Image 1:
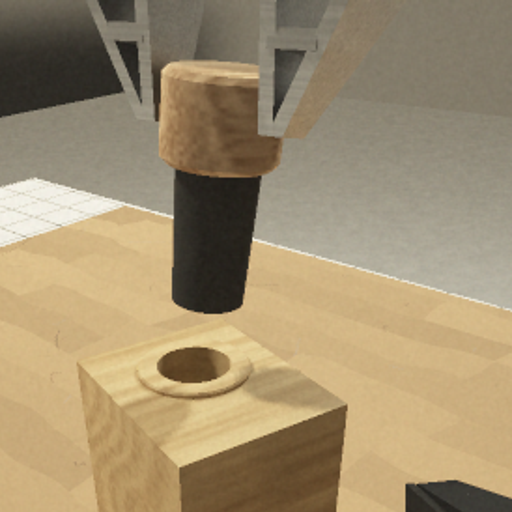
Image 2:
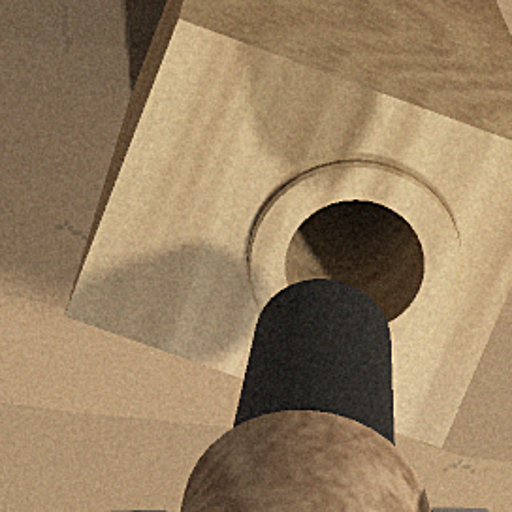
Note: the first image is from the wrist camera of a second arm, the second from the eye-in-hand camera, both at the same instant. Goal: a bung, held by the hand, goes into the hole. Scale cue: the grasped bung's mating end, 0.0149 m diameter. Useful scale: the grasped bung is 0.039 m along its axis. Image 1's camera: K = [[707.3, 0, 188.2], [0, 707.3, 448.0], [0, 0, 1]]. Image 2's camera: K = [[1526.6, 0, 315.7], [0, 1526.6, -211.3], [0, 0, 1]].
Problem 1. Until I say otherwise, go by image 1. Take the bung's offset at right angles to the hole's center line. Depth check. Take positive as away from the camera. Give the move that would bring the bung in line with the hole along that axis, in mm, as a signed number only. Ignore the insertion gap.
+2.2
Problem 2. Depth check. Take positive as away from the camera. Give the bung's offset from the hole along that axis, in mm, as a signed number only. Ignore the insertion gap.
-2.2
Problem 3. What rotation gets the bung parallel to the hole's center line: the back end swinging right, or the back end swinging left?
left
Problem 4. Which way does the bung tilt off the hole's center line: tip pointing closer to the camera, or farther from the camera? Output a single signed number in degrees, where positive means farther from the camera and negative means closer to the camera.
-1
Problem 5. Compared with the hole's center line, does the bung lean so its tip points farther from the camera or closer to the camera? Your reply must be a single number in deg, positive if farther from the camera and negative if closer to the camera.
-1
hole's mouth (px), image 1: [193, 364]
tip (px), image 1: [207, 299]
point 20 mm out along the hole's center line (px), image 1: [190, 271]
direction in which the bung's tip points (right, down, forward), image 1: [-0.06, 0.82, 0.57]
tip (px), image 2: [322, 340]
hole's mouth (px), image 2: [354, 266]
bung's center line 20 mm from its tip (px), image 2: [310, 473]
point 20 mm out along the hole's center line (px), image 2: [362, 362]
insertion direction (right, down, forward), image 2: [-0.01, -0.16, 0.99]
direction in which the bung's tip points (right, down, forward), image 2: [0.06, -0.23, 0.97]
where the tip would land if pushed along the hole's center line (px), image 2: [320, 268]
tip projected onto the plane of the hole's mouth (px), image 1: [209, 368]
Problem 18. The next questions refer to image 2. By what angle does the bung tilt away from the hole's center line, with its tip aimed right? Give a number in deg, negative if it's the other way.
4
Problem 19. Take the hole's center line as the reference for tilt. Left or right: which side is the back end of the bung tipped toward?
Left
